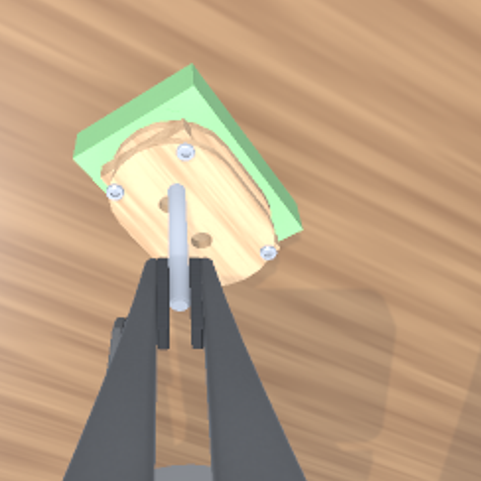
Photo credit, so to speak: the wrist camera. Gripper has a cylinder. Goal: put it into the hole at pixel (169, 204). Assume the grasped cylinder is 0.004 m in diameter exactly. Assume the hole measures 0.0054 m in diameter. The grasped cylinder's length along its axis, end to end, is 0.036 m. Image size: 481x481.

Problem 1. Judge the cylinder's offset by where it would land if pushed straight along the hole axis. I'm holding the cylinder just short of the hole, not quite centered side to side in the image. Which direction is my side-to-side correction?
Leftward.
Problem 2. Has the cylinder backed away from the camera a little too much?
No
